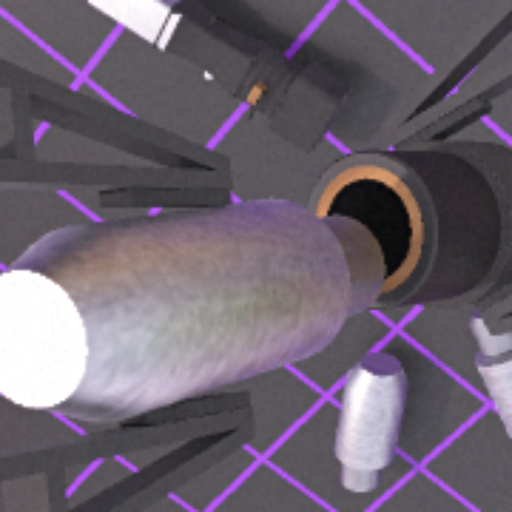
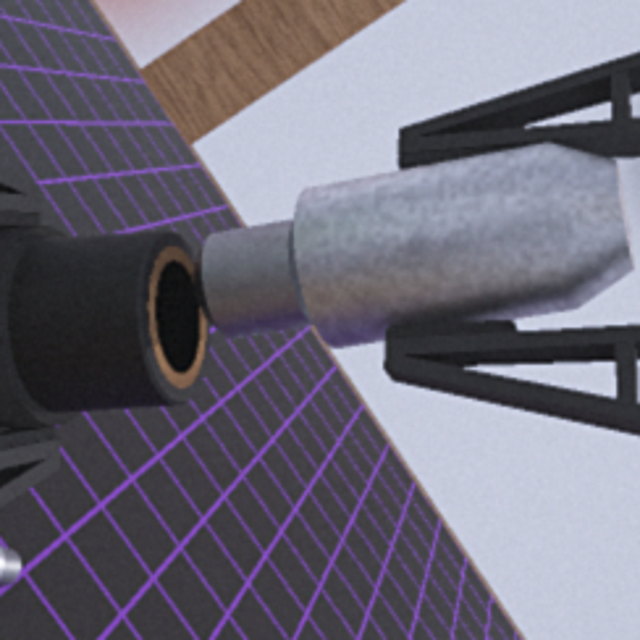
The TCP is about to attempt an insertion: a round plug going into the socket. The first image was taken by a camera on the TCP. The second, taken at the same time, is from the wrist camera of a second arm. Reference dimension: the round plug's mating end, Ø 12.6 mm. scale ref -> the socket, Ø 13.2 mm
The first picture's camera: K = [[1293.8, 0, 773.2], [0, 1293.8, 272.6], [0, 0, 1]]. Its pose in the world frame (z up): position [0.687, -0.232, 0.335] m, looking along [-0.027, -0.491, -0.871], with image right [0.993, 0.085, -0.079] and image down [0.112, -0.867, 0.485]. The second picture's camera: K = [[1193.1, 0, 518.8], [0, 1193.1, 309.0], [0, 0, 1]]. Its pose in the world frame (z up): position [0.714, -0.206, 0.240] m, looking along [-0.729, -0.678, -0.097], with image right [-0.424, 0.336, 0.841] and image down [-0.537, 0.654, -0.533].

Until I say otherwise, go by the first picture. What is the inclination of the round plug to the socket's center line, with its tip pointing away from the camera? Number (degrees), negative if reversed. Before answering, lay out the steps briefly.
If it were straight, the round plug would be seen about 38° from end-on
It's seen about 34° from end-on
Its rear end leans 38 - 34 = 4° nearer to the camera, so its tip points further from the camera
Answer: 4
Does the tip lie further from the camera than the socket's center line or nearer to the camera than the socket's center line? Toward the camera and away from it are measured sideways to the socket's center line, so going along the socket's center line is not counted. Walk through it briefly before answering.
The first picture: tip at [348, 263], socket at [368, 230]
The second picture: tip at [210, 288], socket at [178, 317]
Let g be the gap along the axis, d the offset away from the first picture's camera, and s the offset downward in the first picture
s ≈ 3.9 mm
In the first picture it looks 2.7 mm out along the axis: 0.61 g + 0.8 d - 0.02 s = 2.7
In the second picture it looks 3.8 mm out along the axis: 0.92 g + 0.35 d + 0.16 s = 3.8
Solving: g = 3.0 mm, d = 1.2 mm
Answer: Further
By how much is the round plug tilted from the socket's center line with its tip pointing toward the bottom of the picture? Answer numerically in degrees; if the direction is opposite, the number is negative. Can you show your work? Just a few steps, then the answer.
Tip at [348, 263]
30 mm back along its center line: [180, 303]
If it were straight, that would be at [161, 283]
The difference has a component of 21.2 px toward the bottom of the picture
At about 9.69 px/mm, that's 21.2 / 9.69 = 2.2 mm
Its rear end leans asin(2.2 / 30) = 4° that way, so its tip points toward the top of the picture
Answer: -4
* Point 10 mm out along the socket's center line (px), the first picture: [315, 234]
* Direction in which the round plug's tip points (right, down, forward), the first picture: [0.26, -0.14, 0.95]
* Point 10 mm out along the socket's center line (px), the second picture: [262, 311]
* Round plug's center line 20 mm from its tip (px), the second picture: [373, 259]
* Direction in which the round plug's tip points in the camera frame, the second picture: [-0.98, 0.16, 0.15]
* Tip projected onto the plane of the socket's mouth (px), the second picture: [185, 290]
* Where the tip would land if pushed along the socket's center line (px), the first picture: [363, 262]
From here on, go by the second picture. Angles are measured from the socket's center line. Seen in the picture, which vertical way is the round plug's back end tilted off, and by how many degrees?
Up, 6°
